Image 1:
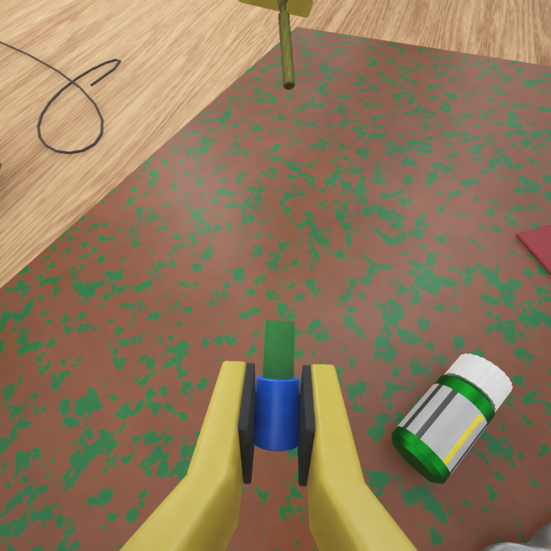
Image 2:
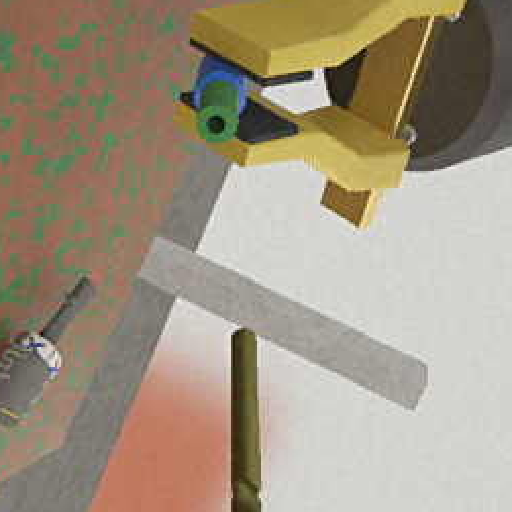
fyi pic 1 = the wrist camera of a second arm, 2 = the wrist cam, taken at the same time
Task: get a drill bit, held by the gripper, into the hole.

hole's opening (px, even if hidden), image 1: [279, 321]
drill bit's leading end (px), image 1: [289, 86]
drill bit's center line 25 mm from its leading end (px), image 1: [283, 11]
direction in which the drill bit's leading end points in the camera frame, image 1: [0.06, 0.99, -0.15]
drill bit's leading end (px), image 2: [243, 336]
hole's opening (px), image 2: [216, 124]
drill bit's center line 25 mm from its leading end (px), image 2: [246, 501]
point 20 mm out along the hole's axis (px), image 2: [211, 170]
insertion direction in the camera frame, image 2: [0.04, -0.56, 0.83]
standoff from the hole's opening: 66 mm
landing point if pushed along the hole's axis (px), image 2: [249, 128]
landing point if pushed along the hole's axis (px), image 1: [282, 320]
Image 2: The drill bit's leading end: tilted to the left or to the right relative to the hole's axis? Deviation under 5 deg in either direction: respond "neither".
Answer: neither
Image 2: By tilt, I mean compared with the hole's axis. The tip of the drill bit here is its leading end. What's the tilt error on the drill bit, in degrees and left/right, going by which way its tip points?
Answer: 2° left
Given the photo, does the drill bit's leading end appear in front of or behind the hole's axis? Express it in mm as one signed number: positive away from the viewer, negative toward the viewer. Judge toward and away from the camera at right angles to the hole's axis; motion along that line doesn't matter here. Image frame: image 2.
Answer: 0
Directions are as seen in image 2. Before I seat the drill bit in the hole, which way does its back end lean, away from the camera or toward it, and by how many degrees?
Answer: Away from the camera, by 6 degrees.
